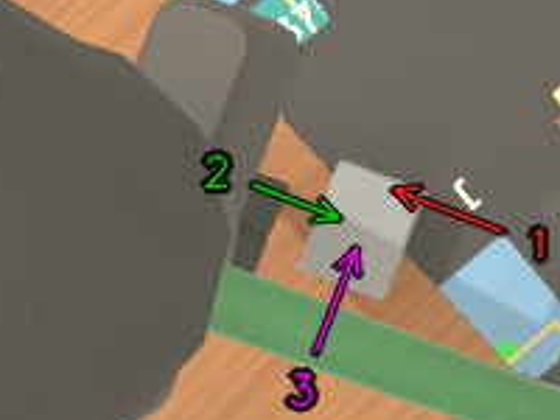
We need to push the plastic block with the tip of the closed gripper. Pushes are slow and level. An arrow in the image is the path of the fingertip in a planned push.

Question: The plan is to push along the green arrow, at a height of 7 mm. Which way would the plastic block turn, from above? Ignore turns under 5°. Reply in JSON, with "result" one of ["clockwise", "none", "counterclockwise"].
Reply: {"result": "none"}
